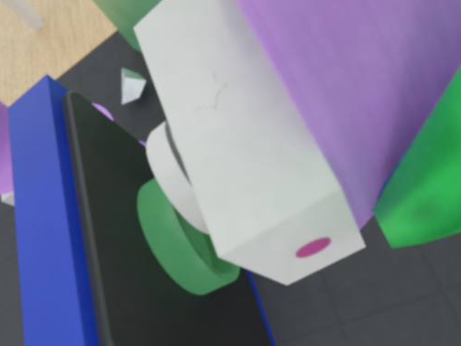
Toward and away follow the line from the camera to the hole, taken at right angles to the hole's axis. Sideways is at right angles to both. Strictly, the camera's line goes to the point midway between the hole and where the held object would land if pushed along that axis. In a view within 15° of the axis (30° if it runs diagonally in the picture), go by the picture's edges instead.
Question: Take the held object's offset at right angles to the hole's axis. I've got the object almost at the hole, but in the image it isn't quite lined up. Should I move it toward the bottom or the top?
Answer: bottom
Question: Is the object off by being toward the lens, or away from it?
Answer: Toward the lens, 15.2 mm.
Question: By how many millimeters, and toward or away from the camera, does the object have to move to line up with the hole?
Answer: 15.2 mm away from the camera.
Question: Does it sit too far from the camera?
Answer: No.
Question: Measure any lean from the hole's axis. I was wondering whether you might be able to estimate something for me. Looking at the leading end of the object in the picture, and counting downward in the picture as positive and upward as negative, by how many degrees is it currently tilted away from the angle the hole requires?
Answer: +3°
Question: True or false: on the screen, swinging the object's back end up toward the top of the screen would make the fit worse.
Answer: True
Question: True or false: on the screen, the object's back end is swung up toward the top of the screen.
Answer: True
